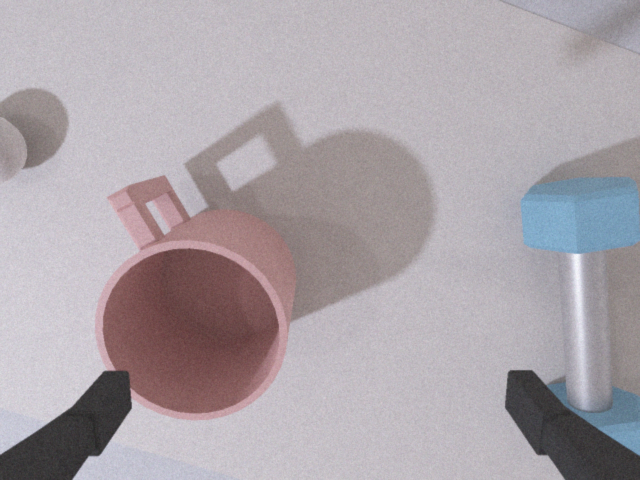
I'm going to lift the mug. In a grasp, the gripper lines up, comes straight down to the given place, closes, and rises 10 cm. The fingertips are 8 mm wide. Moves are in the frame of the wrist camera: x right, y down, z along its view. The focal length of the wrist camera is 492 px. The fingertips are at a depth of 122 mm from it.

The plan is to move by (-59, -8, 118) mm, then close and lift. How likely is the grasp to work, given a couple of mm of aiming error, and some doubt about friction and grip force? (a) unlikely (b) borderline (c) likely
c

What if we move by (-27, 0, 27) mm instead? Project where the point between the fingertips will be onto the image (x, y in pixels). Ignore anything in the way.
(231, 362)

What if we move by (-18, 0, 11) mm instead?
(251, 377)

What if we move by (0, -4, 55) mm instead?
(319, 331)
